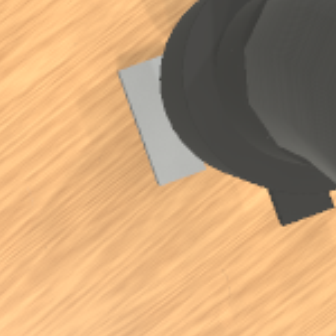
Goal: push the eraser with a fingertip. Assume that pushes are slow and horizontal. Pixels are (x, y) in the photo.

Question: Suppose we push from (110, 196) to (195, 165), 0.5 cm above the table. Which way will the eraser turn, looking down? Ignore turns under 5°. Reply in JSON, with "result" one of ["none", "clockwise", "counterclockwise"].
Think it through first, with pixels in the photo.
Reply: In the photo, it goes mostly right.
The center of mass is at (160, 119).
The push's line passes below the center of mass.
Pushing right, below the center of mass, turns it counterclockwise.
Answer: {"result": "counterclockwise"}
